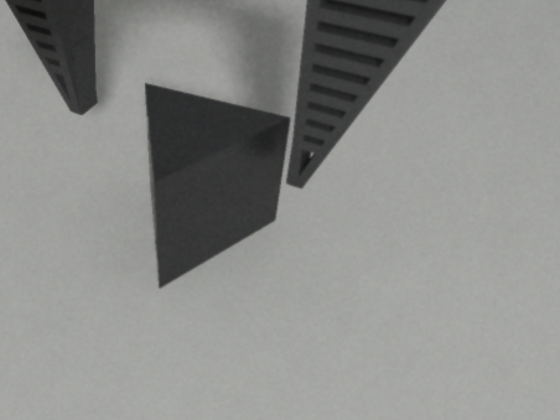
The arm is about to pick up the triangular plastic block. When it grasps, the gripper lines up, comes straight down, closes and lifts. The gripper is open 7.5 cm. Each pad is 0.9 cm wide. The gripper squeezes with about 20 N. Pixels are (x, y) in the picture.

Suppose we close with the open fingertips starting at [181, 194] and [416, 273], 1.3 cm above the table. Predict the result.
A finger hits the triangular plastic block on the way in.
